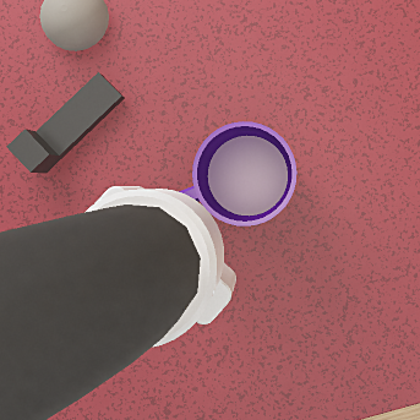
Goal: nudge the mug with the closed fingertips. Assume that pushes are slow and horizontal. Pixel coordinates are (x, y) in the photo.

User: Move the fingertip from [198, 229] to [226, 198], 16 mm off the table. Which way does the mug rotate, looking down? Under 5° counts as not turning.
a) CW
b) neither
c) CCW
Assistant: b
